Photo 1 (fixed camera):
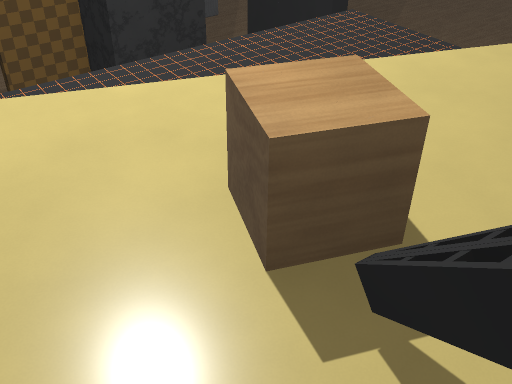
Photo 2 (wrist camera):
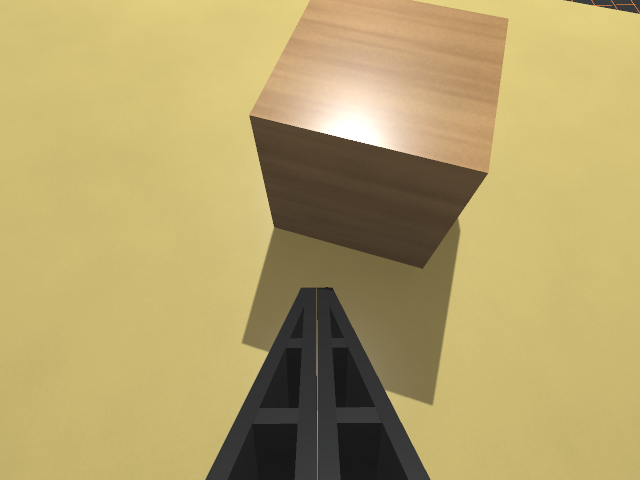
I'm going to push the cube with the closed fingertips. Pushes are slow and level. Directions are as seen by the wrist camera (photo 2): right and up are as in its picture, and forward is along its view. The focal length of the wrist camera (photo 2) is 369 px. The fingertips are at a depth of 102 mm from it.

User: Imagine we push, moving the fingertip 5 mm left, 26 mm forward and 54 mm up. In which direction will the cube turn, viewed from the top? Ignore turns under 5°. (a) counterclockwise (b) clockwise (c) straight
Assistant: b

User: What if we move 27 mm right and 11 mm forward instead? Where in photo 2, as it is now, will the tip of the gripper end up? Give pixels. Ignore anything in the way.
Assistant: (405, 304)

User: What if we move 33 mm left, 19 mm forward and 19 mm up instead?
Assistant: (217, 241)

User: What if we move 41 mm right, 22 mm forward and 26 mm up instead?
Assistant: (438, 221)

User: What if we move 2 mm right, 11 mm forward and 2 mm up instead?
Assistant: (325, 298)
